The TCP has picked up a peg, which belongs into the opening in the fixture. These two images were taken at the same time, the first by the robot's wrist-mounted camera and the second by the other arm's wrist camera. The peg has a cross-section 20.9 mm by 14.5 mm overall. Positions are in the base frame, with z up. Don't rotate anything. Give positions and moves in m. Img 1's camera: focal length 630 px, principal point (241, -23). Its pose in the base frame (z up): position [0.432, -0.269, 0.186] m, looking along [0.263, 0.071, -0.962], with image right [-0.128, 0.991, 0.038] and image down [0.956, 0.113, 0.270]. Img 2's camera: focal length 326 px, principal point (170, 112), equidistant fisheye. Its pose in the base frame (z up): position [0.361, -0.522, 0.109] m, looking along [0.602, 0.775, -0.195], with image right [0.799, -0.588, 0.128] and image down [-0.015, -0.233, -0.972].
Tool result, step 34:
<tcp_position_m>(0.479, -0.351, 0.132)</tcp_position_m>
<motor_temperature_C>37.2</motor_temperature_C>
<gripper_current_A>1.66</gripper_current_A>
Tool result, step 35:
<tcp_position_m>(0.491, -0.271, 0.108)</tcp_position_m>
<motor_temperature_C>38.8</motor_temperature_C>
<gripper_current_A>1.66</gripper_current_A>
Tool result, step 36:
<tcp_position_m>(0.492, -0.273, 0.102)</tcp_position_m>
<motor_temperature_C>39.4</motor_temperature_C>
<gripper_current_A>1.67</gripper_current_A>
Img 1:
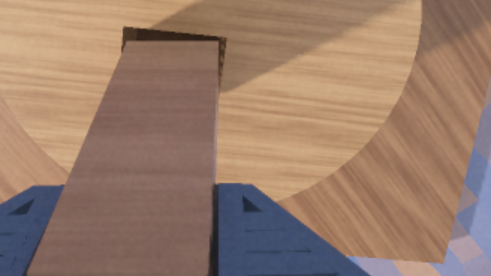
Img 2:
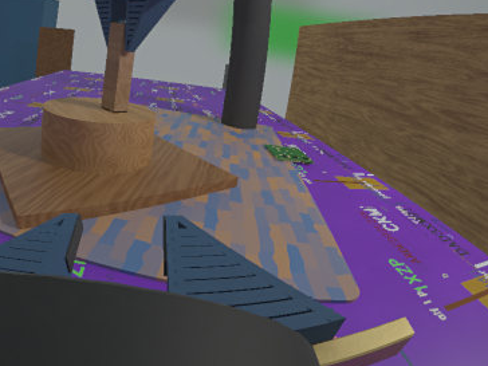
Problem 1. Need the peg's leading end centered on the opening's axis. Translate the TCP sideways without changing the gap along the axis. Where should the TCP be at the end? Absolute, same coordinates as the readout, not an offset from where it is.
(0.492, -0.274, 0.102)
